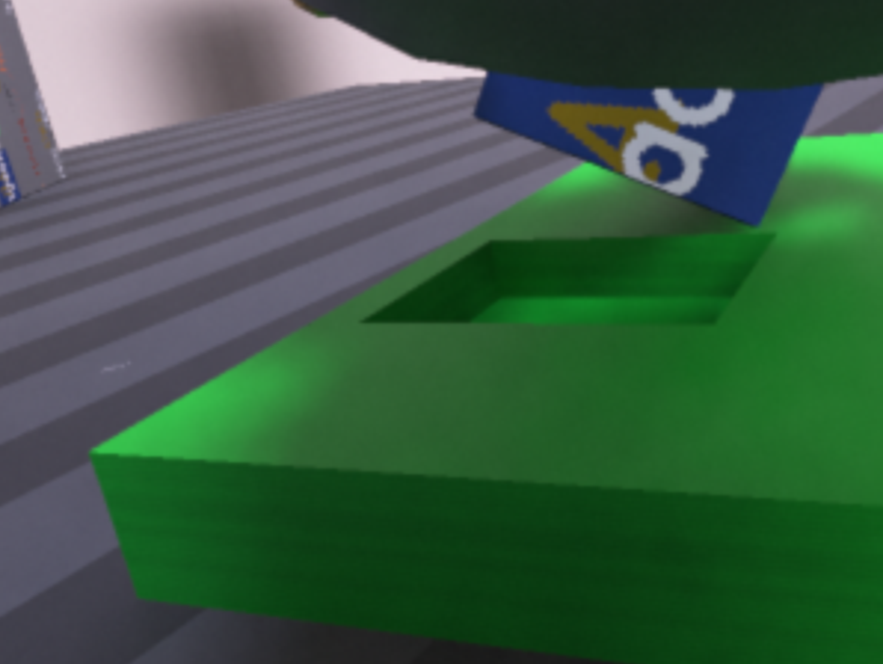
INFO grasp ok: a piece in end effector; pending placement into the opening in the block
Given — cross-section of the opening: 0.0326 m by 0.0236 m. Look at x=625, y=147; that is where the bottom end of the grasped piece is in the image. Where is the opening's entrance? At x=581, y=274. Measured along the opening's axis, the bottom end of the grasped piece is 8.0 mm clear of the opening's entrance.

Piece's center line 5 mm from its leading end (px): x=641, y=106
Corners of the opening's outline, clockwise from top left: x=358, y=322, x=490, y=240, x=778, y=232, x=714, y=324
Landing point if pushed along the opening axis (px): x=635, y=217

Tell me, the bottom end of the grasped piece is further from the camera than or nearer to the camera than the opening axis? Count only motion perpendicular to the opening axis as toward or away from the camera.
Further

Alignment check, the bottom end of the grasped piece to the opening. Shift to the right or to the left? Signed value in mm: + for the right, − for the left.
-6.3

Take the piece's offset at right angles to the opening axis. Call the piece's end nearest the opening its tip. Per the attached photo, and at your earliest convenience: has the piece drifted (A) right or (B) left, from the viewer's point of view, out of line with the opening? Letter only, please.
A

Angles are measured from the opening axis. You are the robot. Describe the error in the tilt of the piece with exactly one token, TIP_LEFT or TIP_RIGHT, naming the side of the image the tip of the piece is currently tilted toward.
TIP_LEFT

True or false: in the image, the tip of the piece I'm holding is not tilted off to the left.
False

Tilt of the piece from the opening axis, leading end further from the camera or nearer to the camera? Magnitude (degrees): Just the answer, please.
Further, 8.2°

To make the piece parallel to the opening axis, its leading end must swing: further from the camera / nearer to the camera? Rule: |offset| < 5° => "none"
Nearer

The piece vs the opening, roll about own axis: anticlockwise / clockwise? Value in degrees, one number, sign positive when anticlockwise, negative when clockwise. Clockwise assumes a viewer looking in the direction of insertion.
17.0
